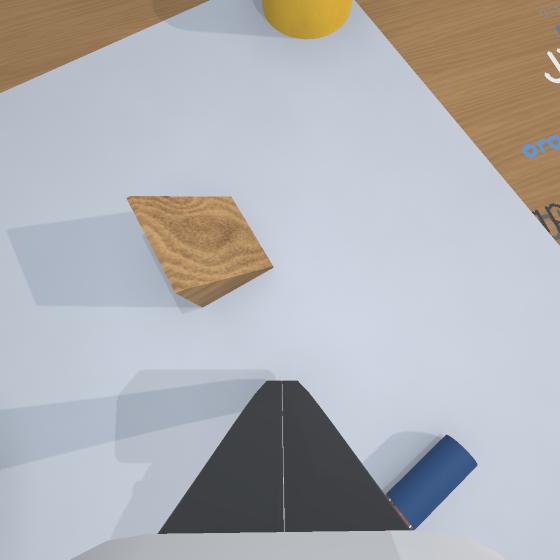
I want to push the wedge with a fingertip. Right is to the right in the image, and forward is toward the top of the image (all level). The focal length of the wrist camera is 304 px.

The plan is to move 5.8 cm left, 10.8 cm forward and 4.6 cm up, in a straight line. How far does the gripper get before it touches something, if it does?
About 5.5 cm

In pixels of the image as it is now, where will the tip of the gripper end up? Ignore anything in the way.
(147, 143)

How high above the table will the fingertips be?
5.1 cm
